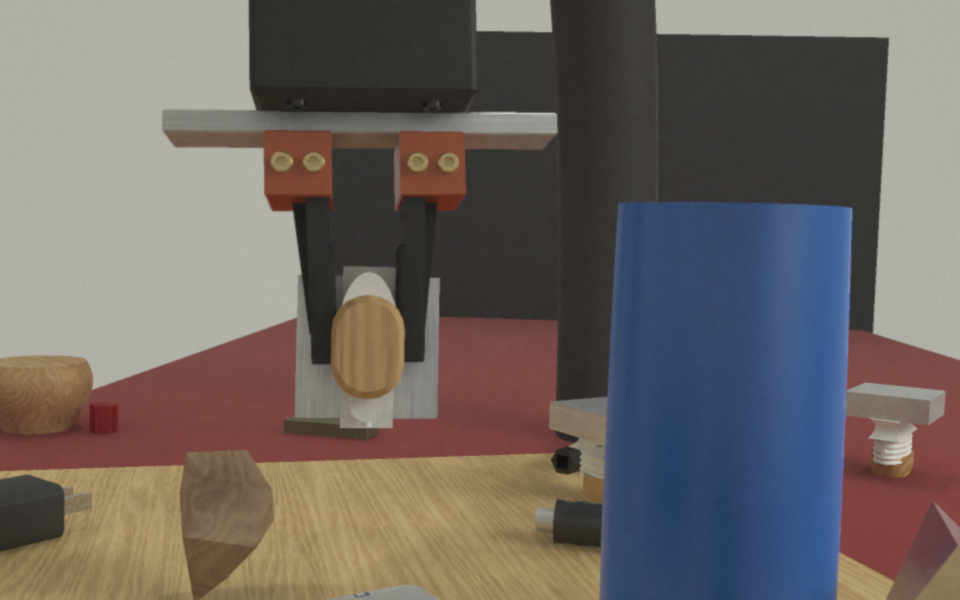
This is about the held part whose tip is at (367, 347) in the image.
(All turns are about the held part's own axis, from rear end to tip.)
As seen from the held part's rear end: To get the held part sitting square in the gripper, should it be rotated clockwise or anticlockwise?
clockwise
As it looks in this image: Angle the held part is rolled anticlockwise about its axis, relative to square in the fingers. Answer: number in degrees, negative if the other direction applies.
-2
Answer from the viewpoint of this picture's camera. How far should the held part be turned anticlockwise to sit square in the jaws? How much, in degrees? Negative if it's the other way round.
2
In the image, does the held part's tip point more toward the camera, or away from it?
toward
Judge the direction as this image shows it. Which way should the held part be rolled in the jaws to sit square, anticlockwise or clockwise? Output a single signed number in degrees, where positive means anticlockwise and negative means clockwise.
2
